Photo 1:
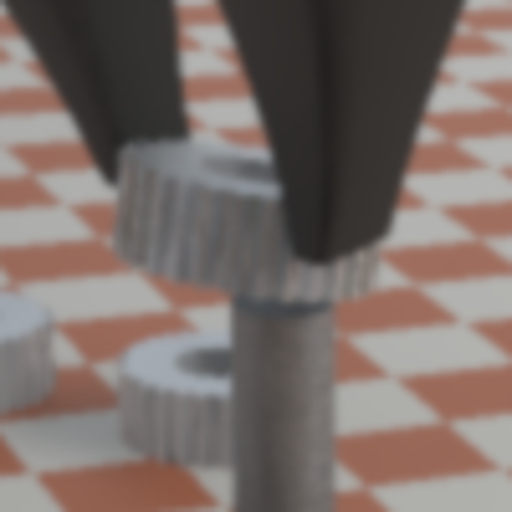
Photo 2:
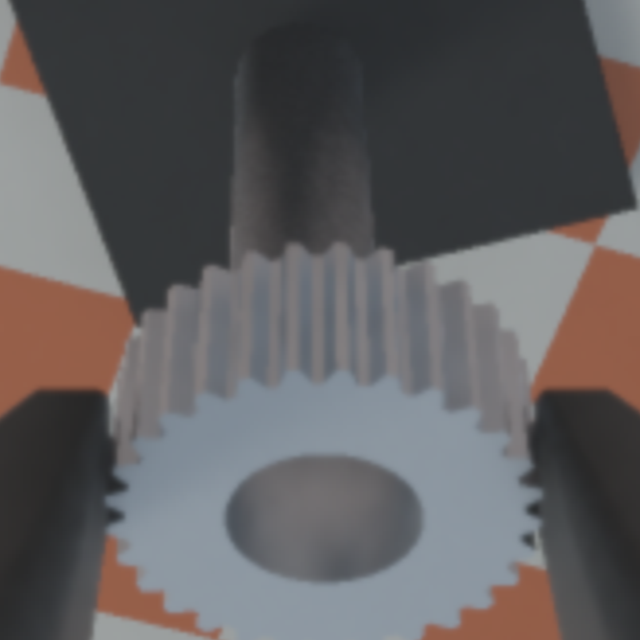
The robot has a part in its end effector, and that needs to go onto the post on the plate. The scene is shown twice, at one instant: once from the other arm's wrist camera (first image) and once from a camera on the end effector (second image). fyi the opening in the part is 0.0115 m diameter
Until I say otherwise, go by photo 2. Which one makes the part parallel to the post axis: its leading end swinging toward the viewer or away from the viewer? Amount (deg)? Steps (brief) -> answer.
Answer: Leading end at [323, 390]
10 mm back along its center line: [324, 531]
If it were straight, that would be at [326, 511]
The difference has a component of 21.8 px away from the viewer
At about 13.68 px/mm, that's 21.8 / 13.68 = 1.6 mm
Its rear end leans asin(1.6 / 10) = 9° that way, so its leading end points toward the viewer
=> 9° away

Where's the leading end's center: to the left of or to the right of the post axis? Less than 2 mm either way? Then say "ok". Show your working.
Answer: Leading end at [323, 390], post at [304, 396]
Gap along the axis ≈ 3.7 mm
Pushed straight on, it lands at [322, 349]
Its miss has a component of 18.4 px to the right
Scale that way ≈ 15.79 px/mm
Offset = 18.4 / 15.79 = 1.2 mm
=> ok

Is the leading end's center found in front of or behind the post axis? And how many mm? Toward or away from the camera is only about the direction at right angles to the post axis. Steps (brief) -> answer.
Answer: Photo 2: leading end at [323, 390], post at [304, 396]
Photo 1: leading end at [244, 267], post at [282, 301]
Let g be the gap along the axis, d the offset away from photo 2's camera, and s the offset to the right in photo 2
s ≈ 1.2 mm
In photo 2 it looks -0.3 mm out along the axis: 0.65 g + 0.76 d - 0.01 s = -0.3
In photo 1 it looks 3.1 mm out along the axis: 0.95 g + 0.19 d + 0.24 s = 3.1
Solving: g = 3.7 mm, d = -3.5 mm
=> 3.5 mm in front
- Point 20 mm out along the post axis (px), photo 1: [280, 93]
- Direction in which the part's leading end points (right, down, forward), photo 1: [-0.17, 0.92, 0.37]
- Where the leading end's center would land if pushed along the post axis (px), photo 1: [245, 305]
